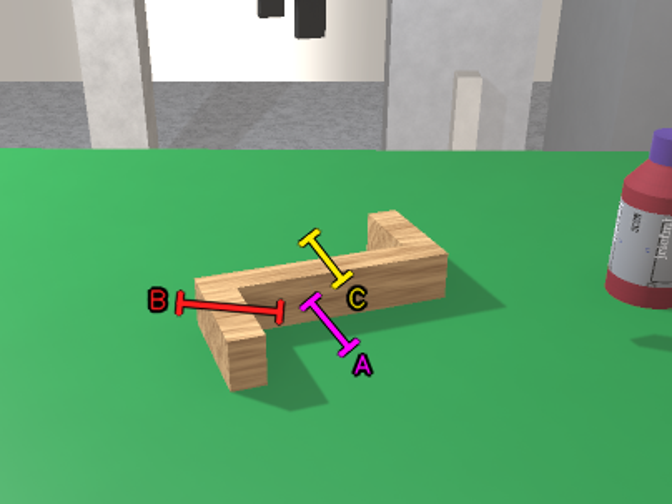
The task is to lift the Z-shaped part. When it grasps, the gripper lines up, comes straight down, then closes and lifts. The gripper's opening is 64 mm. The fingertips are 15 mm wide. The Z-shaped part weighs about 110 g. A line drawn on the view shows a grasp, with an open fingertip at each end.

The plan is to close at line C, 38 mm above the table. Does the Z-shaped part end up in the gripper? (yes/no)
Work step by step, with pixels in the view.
Open fingertips: (309, 237) and (342, 279)
Way in: clear.
Between the pads: nothing. They close 6 mm short of it.
Answer: no
